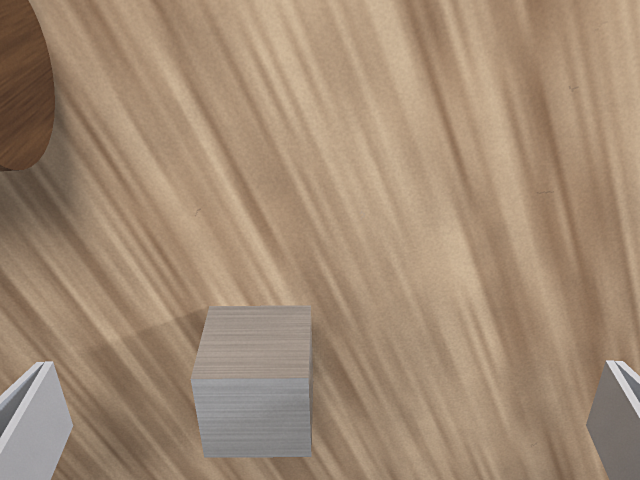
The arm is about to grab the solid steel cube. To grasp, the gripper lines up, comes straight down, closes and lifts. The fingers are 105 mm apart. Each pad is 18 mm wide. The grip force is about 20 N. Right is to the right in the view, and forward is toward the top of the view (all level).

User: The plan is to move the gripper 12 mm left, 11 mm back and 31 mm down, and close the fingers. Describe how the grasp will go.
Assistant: It's held firmly, and lifts cleanly.
